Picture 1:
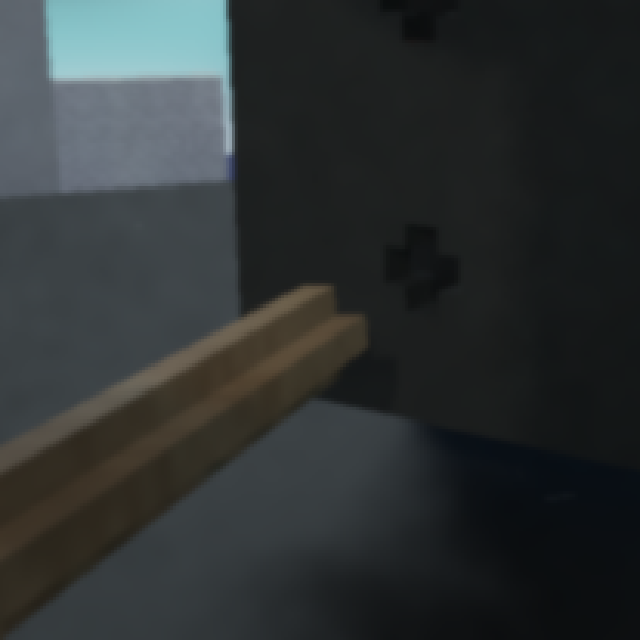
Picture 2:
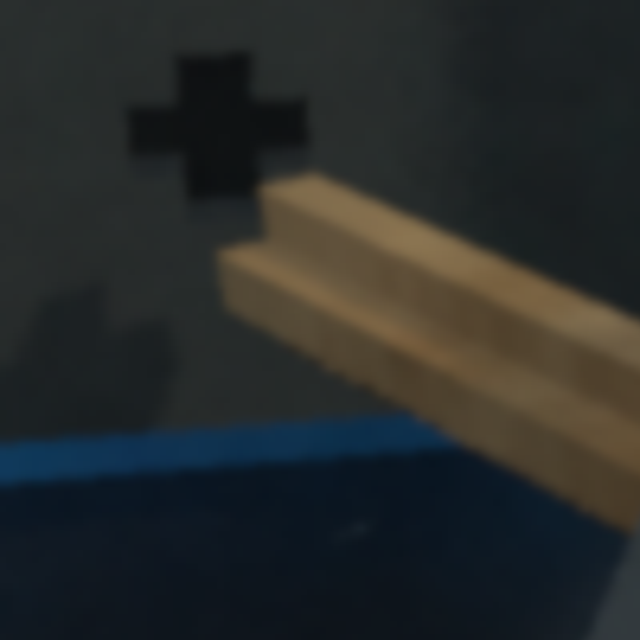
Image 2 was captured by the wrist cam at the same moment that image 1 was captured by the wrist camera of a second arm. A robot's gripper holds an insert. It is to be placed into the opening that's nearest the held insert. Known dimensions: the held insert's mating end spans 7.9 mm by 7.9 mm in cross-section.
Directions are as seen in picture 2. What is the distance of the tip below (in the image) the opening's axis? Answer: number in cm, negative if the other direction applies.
0.14

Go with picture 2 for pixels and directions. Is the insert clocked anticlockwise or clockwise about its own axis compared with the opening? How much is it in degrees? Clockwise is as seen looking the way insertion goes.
5 degrees anticlockwise

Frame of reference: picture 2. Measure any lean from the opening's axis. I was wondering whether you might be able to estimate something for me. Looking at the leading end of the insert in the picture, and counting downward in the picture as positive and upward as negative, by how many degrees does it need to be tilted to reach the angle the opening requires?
-2°

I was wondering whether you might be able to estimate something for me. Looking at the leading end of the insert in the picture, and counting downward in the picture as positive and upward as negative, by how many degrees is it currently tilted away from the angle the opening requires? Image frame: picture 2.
+2°

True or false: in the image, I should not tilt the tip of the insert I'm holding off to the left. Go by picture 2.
True

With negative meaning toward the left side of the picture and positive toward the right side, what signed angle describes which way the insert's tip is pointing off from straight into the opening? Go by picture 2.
-20°
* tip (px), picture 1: (323, 330)
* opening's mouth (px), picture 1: (421, 270)
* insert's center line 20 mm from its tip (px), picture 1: (225, 394)
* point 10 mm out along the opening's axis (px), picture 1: (356, 290)
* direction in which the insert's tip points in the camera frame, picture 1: [0.15, -0.19, 0.97]
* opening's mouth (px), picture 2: (219, 138)
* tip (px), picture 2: (297, 259)
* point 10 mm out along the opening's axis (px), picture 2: (224, 189)
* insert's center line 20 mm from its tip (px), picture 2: (478, 350)
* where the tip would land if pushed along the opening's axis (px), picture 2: (282, 160)
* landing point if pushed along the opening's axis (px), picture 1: (447, 287)

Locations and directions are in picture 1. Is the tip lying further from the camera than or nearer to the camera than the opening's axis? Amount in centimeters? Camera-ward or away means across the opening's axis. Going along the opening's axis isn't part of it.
0.23 cm nearer

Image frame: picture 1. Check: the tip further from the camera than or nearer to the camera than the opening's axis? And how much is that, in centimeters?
0.23 cm nearer
